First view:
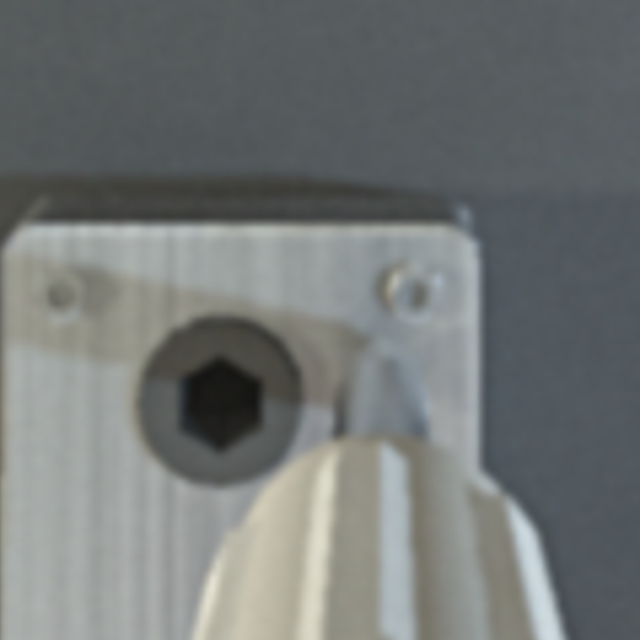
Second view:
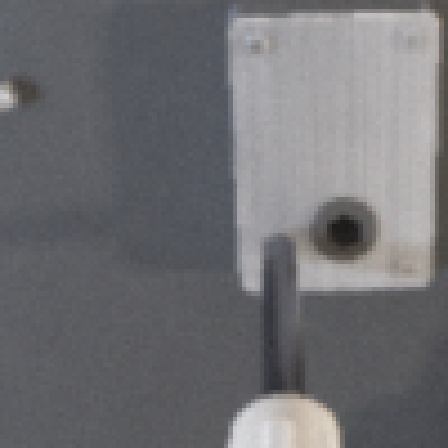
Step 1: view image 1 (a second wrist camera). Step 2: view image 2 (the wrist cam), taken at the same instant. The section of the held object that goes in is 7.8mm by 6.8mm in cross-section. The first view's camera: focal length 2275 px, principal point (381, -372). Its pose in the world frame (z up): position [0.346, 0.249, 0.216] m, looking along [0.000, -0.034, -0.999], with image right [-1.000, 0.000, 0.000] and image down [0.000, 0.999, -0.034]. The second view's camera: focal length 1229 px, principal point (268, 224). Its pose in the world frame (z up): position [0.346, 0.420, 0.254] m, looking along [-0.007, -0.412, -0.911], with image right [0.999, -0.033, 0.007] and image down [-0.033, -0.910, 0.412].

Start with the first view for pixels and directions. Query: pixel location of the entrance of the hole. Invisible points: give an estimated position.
(219, 404)

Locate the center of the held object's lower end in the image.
(381, 381)

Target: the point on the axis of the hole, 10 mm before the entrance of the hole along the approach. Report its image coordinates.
(210, 441)

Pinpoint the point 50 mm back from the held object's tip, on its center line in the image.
(381, 532)

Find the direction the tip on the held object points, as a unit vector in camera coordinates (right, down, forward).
[0.00, 0.13, 0.99]

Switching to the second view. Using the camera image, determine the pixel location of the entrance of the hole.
(344, 232)

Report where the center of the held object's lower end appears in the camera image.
(278, 246)

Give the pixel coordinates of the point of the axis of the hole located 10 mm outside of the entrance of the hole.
(347, 252)

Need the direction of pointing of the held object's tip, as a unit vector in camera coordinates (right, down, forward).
[-0.01, -0.50, 0.87]

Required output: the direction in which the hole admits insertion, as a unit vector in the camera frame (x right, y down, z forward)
[-0.01, -0.41, 0.91]

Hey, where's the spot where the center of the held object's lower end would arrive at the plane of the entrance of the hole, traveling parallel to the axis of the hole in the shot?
(278, 244)

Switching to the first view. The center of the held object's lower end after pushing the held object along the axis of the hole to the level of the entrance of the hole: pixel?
(381, 377)

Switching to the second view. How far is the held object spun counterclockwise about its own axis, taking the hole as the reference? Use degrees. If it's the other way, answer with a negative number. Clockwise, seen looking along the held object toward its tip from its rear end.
0.0

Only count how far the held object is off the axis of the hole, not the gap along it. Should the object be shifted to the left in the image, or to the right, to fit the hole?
It should be shifted to the right.

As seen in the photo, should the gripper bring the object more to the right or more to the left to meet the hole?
It should bring it more to the right.

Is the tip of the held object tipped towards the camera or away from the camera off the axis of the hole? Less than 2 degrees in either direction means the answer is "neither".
Towards

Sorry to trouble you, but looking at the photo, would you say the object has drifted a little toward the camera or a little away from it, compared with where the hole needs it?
away

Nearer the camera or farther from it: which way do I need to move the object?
Nearer the camera.

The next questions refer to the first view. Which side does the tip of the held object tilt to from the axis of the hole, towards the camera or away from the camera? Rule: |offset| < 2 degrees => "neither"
Away
